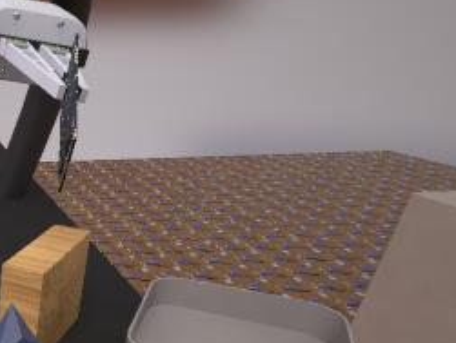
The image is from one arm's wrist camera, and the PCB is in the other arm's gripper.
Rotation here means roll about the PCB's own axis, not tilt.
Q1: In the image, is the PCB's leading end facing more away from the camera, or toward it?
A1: Toward

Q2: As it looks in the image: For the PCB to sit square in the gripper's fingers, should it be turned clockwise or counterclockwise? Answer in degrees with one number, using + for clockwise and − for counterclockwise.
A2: 16
